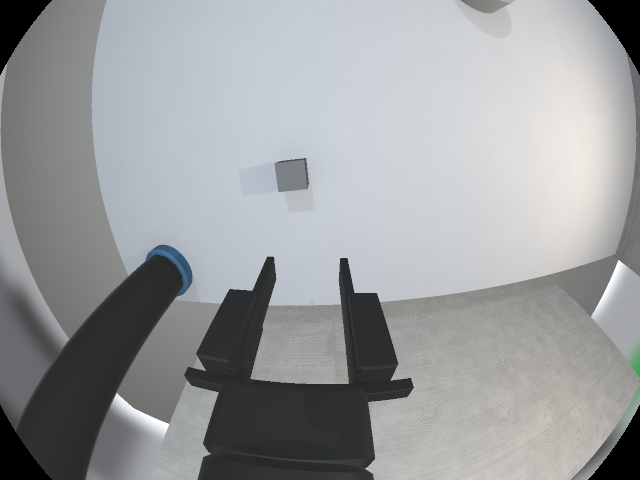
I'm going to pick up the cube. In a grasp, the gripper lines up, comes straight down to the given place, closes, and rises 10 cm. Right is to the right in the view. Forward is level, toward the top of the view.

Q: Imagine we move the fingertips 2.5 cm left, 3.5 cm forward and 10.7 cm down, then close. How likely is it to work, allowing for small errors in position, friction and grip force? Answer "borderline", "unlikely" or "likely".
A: borderline

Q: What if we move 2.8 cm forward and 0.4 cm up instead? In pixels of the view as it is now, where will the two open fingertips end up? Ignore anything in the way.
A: (270, 236) and (341, 237)

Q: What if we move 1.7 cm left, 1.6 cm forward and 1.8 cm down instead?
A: (257, 240) and (317, 241)

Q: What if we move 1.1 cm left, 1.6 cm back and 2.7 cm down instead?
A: (271, 267) and (324, 268)

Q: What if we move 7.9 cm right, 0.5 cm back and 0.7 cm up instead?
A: (378, 279) and (434, 277)

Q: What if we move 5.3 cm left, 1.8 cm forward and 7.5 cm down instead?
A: (239, 215) and (283, 215)

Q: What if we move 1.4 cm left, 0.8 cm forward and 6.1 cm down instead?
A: (272, 229) and (321, 229)

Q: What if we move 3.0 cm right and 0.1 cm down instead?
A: (314, 268) and (377, 268)

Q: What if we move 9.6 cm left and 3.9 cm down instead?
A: (193, 245) and (235, 246)
